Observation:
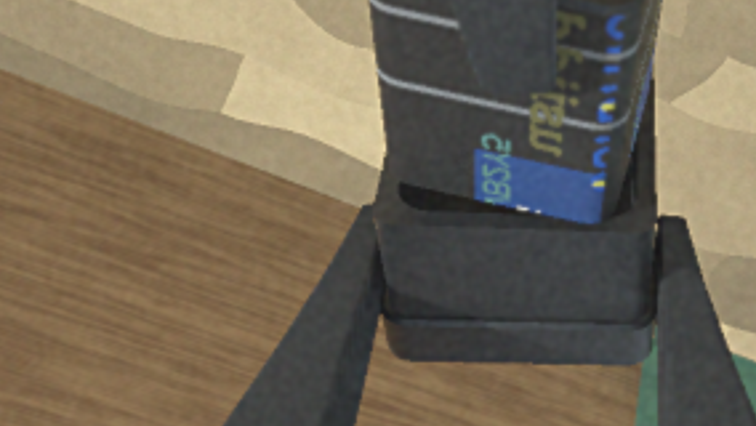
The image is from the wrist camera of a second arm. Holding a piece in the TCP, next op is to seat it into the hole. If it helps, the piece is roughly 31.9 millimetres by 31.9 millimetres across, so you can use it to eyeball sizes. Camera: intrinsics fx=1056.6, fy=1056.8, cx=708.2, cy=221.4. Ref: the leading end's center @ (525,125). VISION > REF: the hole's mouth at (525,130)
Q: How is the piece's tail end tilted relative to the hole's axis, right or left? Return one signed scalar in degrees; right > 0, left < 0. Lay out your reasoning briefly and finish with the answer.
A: Leading end at (525,125)
10 mm back along its center line: (527,75)
If it were straight, that would be at (524,72)
The difference has a component of 3.0 px right
At about 7.32 px/mm, that's 3.0 / 7.32 = 0.4 mm
Its tail end leans asin(0.4 / 10) = 2° that way, so its leading end points left
Answer: 2
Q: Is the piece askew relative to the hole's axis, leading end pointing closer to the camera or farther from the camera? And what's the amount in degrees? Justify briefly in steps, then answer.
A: Leading end at (525,125)
10 mm back along its center line: (527,75)
If it were straight, that would be at (524,72)
The difference has a component of 2.8 px closer to the camera
At about 4.74 px/mm, that's 2.8 / 4.74 = 0.6 mm
Its tail end leans asin(0.6 / 10) = 3° that way, so its leading end points farther from the camera
Answer: 3 degrees farther
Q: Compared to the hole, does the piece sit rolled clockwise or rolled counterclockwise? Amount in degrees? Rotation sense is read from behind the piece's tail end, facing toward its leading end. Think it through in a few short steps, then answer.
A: Across its leading end, its midline runs from (423,102) to (627,148)
Matched to the hole, that would run from (418,117) to (629,133)
So it's rolled about 11° clockwise
Answer: 11 degrees clockwise
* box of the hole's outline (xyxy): [393, 53, 638, 218]
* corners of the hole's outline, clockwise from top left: (424,53), (636,64), (638,218), (393,209)
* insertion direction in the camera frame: [-0.11, 0.66, 0.74]
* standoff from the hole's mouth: 1.6 mm
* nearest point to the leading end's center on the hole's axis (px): (524,123)
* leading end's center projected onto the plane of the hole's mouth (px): (525,133)
